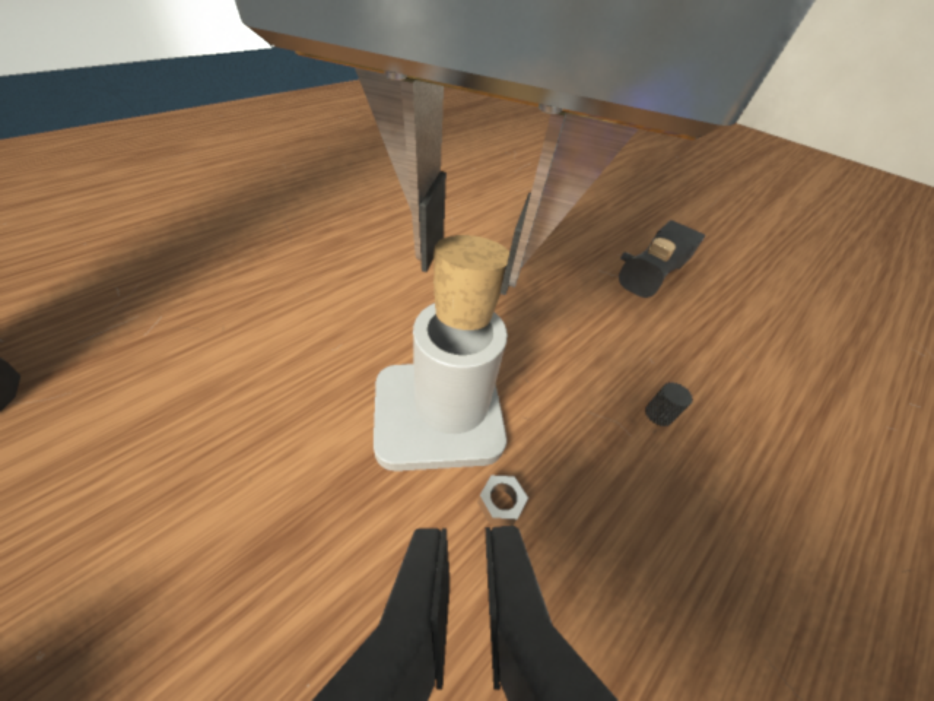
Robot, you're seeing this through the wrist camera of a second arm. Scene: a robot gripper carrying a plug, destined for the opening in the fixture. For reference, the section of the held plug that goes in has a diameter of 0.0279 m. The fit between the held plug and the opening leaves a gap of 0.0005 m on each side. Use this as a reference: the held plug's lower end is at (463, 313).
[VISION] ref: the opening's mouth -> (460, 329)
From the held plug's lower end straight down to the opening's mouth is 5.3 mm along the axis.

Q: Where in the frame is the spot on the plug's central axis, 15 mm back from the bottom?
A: (468, 282)
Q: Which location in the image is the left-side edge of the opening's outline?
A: (427, 325)
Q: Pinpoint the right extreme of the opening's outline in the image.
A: (493, 333)
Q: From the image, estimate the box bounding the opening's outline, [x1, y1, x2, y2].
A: [427, 307, 493, 355]
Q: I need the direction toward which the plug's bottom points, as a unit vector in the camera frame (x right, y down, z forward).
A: [-0.11, 0.75, 0.65]
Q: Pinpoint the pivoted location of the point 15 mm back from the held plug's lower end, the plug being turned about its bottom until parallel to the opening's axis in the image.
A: (466, 285)
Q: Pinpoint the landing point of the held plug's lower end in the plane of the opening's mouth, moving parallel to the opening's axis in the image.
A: (462, 321)
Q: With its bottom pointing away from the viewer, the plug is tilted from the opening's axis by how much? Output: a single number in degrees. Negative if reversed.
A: -10
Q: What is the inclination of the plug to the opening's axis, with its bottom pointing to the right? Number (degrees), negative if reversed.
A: -2
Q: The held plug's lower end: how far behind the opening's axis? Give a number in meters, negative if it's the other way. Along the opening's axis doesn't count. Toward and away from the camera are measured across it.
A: +0.005
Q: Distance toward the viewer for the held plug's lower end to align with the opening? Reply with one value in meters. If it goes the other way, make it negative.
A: +0.005
